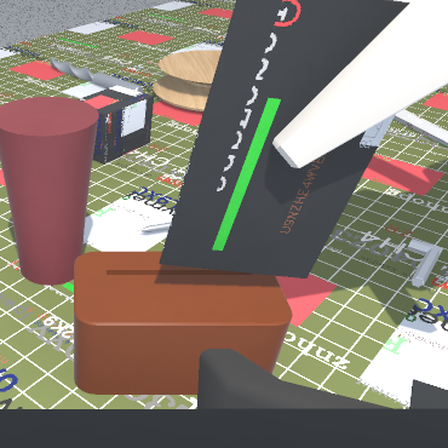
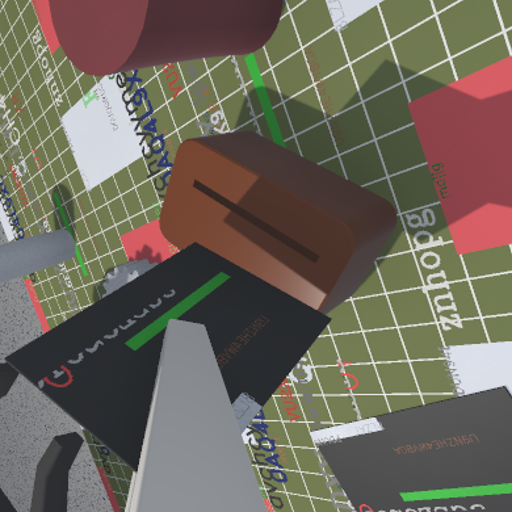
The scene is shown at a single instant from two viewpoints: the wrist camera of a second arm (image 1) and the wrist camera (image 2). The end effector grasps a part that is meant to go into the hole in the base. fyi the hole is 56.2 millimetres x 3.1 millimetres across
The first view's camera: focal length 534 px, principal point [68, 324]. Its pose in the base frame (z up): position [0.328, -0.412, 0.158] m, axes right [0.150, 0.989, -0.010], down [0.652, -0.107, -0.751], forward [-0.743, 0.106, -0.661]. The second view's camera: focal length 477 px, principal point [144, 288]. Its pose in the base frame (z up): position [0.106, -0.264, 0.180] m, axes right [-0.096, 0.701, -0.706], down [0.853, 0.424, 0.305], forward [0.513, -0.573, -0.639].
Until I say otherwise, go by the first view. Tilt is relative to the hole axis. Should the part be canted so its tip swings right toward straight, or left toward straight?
Right
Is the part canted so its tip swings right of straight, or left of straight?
Left
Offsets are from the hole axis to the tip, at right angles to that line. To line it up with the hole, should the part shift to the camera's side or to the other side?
the other side
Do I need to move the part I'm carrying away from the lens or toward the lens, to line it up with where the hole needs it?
I need to move it away from the lens.
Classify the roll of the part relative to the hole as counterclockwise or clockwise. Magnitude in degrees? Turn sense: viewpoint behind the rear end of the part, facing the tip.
Counterclockwise, 1°
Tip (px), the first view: [233, 271]
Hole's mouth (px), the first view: [179, 272]
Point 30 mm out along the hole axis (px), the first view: [190, 202]
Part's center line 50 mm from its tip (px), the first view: [290, 135]
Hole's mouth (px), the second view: [250, 218]
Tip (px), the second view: [259, 278]
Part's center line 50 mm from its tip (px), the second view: [176, 348]
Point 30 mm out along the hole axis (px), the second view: [197, 238]
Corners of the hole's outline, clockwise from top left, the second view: [194, 179], [319, 255], [315, 263], [192, 186]
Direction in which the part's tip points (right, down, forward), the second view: [0.62, -0.40, 0.68]
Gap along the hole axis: 10 mm
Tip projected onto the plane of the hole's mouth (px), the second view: [274, 270]
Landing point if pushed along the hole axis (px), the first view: [228, 292]
